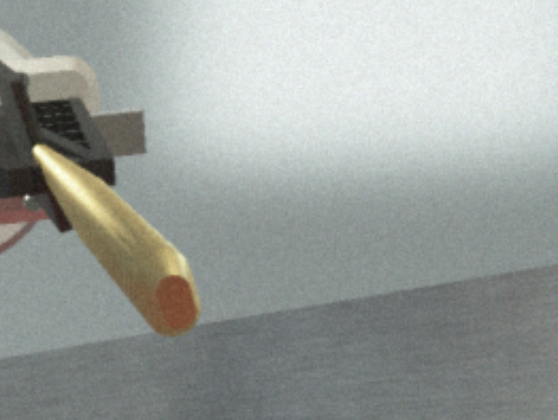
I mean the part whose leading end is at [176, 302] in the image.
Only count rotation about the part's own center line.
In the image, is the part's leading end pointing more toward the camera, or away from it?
Toward
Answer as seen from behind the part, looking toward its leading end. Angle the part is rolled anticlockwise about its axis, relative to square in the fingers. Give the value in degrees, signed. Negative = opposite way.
-14
